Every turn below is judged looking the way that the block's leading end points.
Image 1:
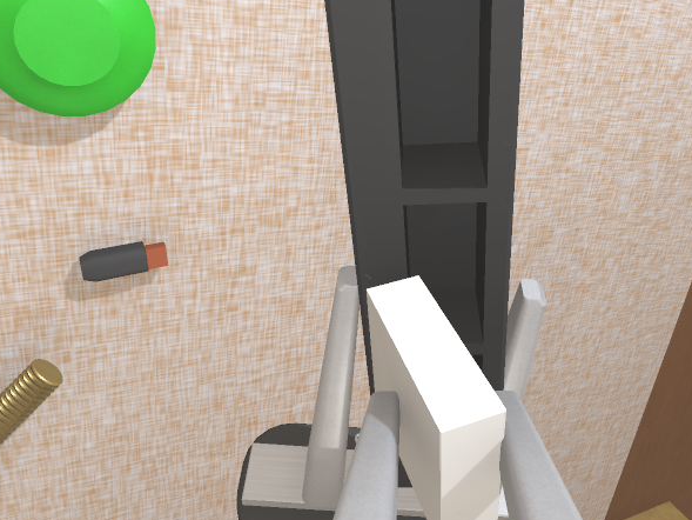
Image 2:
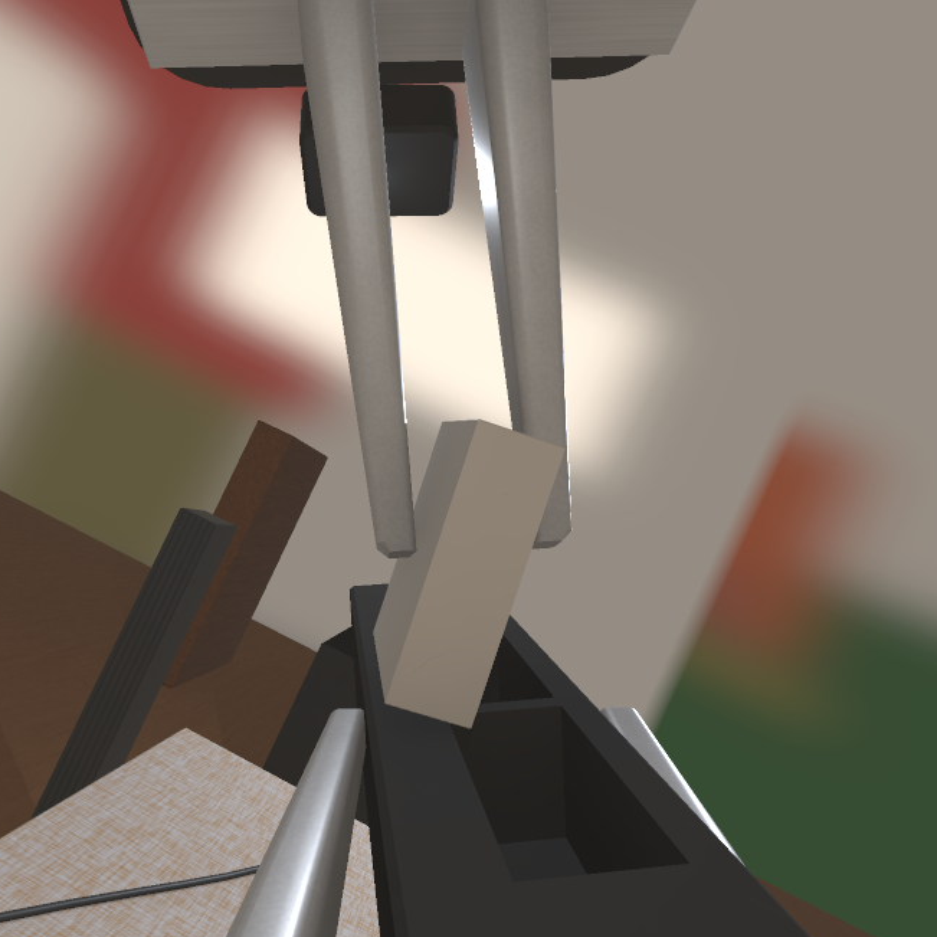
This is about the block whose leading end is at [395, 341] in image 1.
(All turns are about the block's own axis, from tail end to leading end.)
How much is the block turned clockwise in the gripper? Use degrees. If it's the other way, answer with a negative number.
0
